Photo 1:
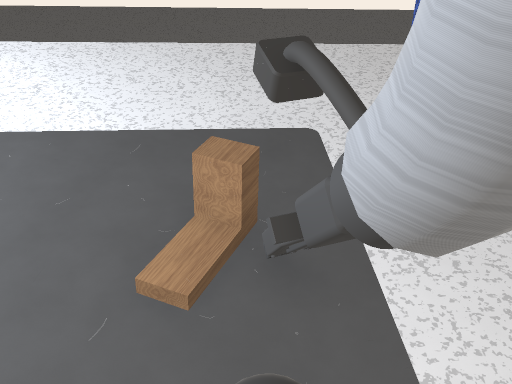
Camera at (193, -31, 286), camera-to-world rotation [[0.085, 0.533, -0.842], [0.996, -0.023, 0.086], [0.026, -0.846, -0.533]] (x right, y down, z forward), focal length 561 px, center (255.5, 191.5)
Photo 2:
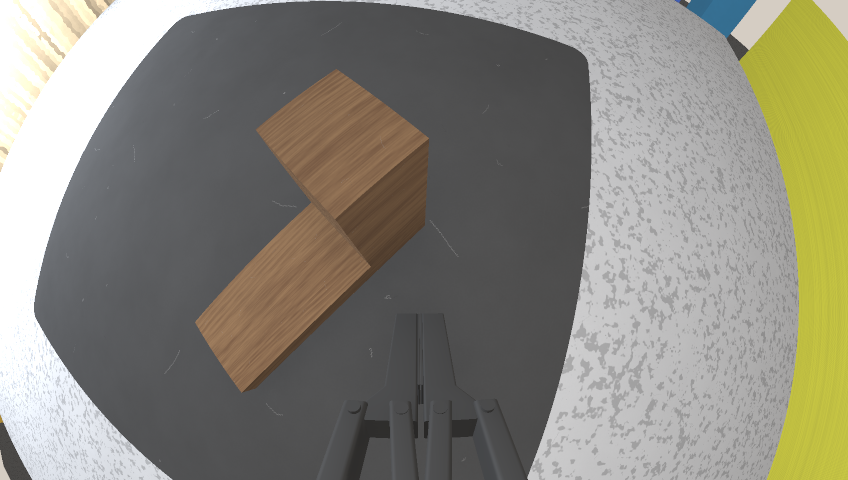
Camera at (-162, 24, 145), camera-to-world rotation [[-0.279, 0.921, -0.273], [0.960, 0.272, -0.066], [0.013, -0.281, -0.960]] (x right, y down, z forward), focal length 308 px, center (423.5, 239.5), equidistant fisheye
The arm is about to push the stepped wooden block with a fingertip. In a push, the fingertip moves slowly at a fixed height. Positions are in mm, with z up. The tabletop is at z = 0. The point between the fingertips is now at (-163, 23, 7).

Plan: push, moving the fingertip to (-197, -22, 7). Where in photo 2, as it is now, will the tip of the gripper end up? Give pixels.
(348, 226)

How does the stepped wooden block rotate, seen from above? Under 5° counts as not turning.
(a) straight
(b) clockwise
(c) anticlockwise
c
